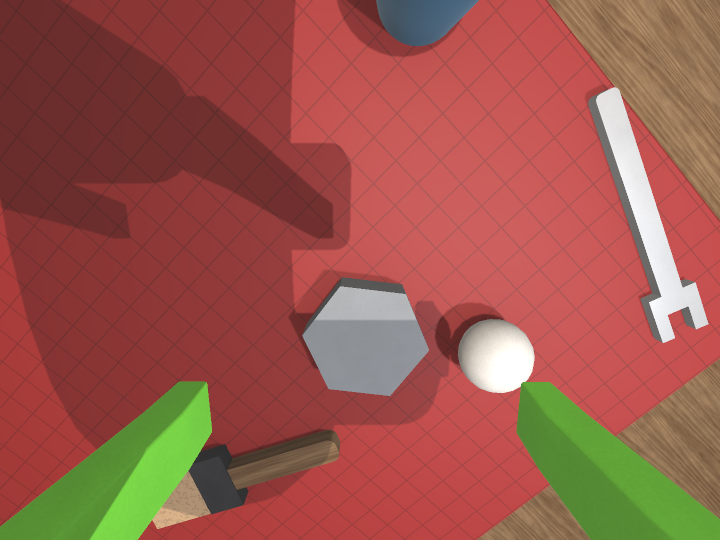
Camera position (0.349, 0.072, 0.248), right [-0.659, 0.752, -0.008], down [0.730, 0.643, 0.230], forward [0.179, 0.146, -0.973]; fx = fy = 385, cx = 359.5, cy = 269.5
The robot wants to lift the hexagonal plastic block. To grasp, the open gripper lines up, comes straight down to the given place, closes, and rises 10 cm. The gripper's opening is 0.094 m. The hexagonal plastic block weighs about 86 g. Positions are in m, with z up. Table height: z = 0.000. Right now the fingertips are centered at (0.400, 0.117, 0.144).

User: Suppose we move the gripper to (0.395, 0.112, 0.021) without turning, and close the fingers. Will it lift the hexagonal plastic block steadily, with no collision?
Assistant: No.
